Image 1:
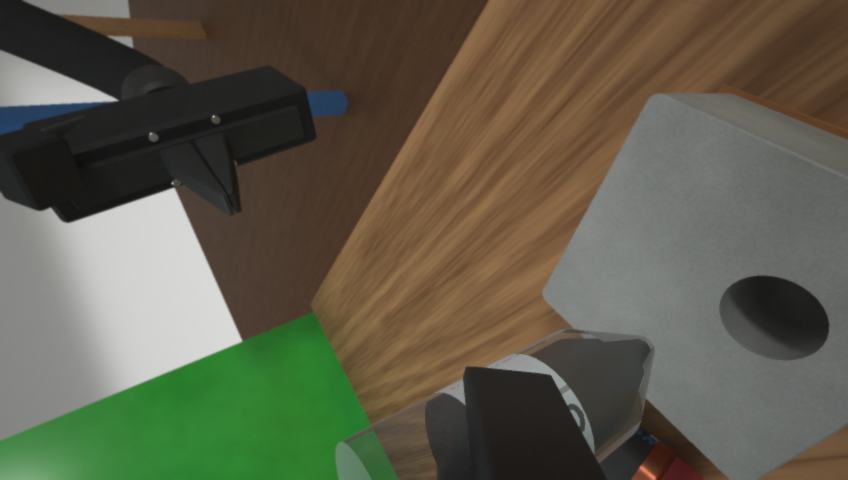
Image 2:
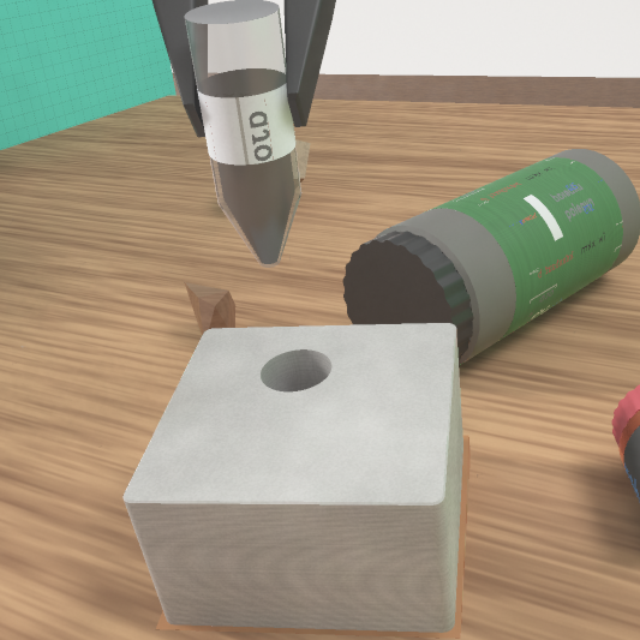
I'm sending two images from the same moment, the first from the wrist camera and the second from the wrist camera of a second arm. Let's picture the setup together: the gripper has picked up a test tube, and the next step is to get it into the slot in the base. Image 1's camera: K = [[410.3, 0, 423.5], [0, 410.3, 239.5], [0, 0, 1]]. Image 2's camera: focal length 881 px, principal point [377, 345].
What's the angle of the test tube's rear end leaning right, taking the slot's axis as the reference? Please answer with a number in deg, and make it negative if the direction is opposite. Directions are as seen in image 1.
-1
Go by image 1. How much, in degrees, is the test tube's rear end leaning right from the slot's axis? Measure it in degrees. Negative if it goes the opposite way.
-1
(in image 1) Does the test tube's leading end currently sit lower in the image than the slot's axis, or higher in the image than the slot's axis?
higher
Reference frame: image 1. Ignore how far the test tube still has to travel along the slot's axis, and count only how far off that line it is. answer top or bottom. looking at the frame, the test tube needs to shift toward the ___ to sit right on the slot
bottom
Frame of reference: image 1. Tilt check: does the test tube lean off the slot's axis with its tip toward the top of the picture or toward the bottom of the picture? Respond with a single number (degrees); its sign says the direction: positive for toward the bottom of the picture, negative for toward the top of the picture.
-2
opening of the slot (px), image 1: [769, 317]
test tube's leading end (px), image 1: [642, 347]
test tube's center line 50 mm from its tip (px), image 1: [464, 462]
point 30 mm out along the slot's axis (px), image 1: [720, 358]
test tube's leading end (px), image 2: [269, 262]
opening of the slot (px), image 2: [296, 370]
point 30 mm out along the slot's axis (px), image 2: [280, 287]
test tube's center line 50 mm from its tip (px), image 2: [242, 81]
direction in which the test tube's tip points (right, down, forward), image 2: [0.06, 0.82, 0.56]
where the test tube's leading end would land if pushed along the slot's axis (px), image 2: [294, 390]
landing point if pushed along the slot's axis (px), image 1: [726, 294]
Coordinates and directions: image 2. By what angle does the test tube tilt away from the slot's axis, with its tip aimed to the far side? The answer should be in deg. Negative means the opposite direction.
1
